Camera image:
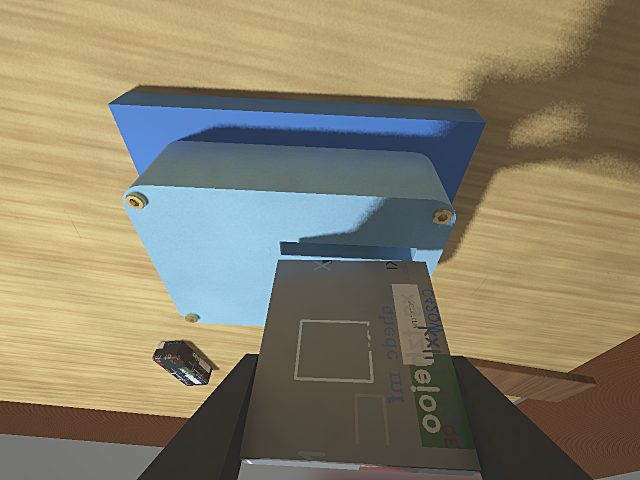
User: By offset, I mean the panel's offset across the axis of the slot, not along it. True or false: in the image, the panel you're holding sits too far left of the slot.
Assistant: False
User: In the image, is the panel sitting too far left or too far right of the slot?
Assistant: Right
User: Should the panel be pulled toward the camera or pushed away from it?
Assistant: pushed
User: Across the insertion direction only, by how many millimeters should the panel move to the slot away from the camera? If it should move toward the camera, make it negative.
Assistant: +2.6 mm
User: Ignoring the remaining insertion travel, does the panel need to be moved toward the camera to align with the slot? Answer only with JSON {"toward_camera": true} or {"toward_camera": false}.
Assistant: {"toward_camera": false}
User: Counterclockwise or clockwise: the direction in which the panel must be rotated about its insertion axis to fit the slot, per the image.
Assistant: clockwise
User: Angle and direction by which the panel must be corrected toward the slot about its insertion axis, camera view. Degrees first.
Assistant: 4.1° clockwise
